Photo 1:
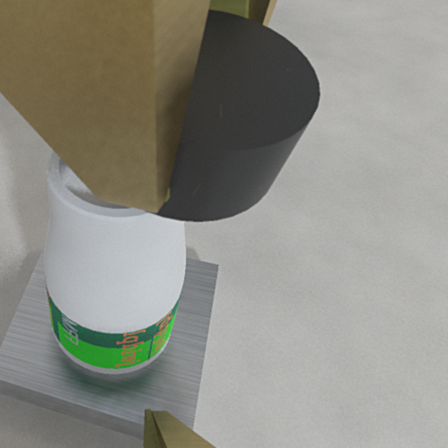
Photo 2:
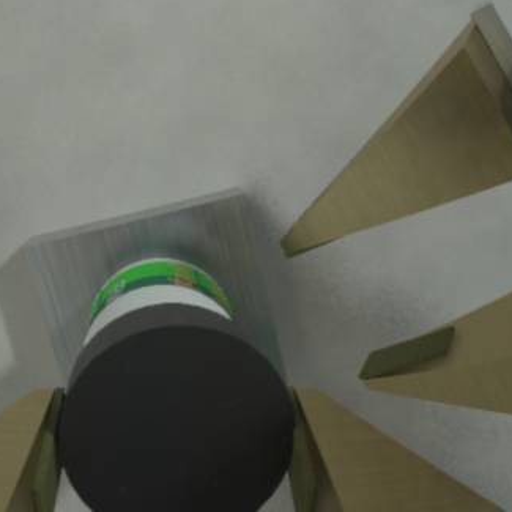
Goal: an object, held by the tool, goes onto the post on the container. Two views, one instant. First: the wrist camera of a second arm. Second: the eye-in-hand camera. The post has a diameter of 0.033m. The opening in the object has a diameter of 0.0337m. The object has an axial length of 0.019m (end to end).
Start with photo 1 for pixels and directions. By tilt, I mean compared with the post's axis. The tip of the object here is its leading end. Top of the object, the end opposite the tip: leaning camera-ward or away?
Camera-ward

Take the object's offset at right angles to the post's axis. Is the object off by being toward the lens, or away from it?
Toward the lens, 5.2 mm.

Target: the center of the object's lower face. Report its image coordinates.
[180, 147]

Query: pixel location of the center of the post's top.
[118, 164]

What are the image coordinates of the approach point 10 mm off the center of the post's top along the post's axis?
[120, 129]

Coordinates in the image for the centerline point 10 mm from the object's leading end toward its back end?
[193, 109]

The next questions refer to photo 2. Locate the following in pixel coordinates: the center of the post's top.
[167, 441]

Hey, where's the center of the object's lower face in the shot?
[170, 402]

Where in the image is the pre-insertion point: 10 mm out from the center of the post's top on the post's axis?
[168, 466]

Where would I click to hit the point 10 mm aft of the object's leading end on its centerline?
[174, 420]

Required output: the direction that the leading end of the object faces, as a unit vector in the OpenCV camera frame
[-0.03, 0.06, 1.00]

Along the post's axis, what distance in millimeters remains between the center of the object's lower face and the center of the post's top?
10.8 mm

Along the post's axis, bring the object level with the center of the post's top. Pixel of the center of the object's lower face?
[169, 378]

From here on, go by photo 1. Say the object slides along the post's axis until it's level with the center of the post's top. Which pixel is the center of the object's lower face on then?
[174, 185]

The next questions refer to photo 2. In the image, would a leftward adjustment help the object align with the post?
Yes

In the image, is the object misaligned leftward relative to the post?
No
